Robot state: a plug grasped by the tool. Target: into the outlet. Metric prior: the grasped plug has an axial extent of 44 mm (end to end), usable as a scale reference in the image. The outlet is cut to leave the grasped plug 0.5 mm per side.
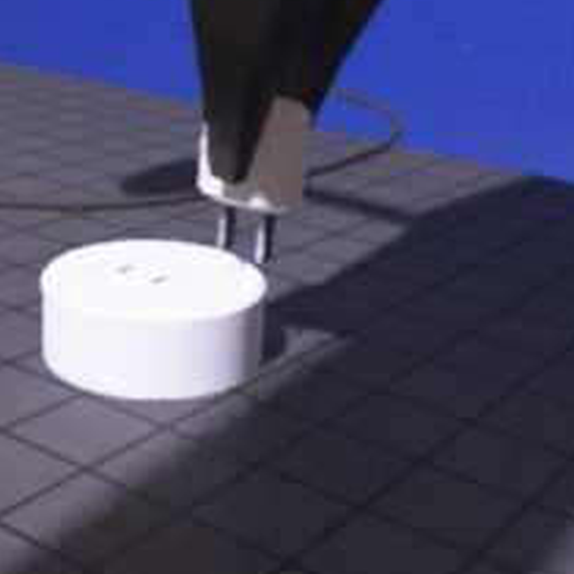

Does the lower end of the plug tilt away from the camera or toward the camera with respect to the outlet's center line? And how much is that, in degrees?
away, 2°
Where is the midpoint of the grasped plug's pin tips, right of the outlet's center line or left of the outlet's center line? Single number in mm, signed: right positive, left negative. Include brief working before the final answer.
Lower end at (244, 255), outlet at (141, 274)
Gap along the axis ≈ 7.1 mm
Pushed straight in, it lands at (243, 278)
Its miss has a component of 101.4 px right
Scale that way ≈ 3.48 px/mm
Offset = 101.4 / 3.48 = 29.1 mm
Final answer: 29.1
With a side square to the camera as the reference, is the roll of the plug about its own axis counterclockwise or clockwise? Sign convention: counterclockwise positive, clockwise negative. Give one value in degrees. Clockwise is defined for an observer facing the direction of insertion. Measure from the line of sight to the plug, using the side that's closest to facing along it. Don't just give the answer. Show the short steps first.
Across its lower end, its midline runs from (223, 249) to (266, 261)
Square to the camera, that would run from (219, 252) to (269, 257)
So it's rolled about 29° clockwise
Final answer: -29
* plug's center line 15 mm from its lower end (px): (249, 204)
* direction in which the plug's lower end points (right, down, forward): [-0.09, 0.89, 0.46]
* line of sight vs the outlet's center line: 70°
